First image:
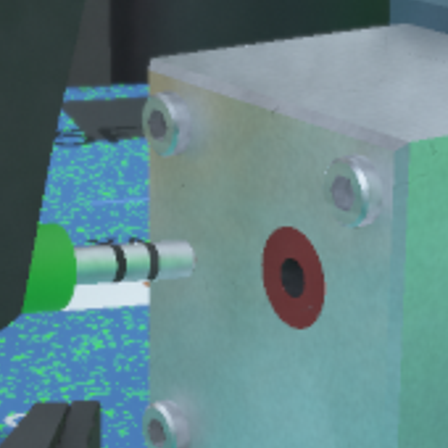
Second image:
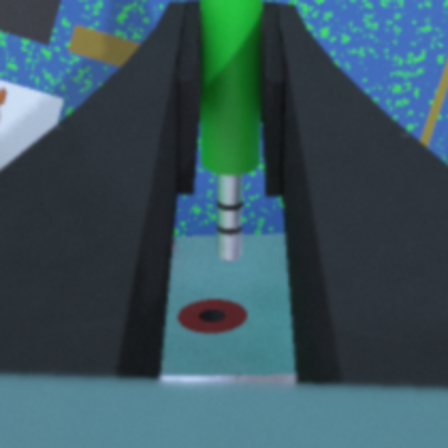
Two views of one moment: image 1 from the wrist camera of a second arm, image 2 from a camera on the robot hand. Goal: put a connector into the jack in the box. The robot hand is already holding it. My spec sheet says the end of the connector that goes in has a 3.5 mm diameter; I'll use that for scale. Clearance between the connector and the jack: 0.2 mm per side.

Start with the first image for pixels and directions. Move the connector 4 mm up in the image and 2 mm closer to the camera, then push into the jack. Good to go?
No. That move goes the wrong way. Swing the connector's tail end 7° down in the image, pivoting on its leading end. Shift the connector 4 mm down in the image and 2 mm closer to the camera. Then guide it straight in.
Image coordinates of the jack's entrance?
(292, 277)
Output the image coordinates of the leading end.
(188, 259)
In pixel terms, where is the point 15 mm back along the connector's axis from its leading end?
(45, 267)
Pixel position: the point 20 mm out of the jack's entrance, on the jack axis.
(114, 315)
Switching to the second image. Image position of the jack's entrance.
(212, 315)
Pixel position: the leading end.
(229, 256)
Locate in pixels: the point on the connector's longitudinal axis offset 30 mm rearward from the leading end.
(231, 48)
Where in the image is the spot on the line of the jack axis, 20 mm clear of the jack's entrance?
(205, 179)
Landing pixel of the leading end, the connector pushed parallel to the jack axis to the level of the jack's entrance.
(232, 325)
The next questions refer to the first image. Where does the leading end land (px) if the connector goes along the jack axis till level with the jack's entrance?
(275, 241)
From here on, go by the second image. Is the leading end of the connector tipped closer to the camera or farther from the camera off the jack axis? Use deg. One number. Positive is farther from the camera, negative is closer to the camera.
+6
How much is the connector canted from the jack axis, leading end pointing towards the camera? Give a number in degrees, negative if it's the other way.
-6
